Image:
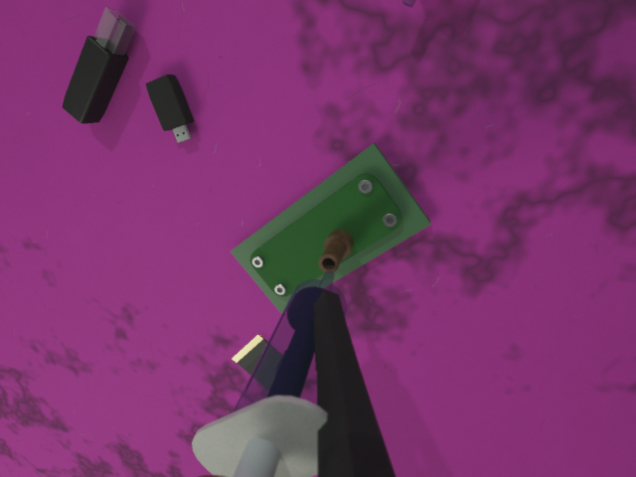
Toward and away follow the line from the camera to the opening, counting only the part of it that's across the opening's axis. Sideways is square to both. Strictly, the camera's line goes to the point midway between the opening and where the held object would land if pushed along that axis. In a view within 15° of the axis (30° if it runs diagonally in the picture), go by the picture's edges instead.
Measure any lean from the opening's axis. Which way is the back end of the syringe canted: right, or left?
It's canted right.

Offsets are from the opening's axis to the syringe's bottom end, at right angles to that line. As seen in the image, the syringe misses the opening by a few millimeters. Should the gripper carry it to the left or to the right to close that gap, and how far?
To the left, 2.5 mm

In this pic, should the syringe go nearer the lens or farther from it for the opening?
Nearer

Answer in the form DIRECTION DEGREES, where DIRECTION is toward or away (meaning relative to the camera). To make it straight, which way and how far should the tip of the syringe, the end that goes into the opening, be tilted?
away 3.7

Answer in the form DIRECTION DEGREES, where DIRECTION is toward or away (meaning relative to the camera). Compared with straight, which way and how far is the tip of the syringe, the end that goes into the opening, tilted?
toward 3.7
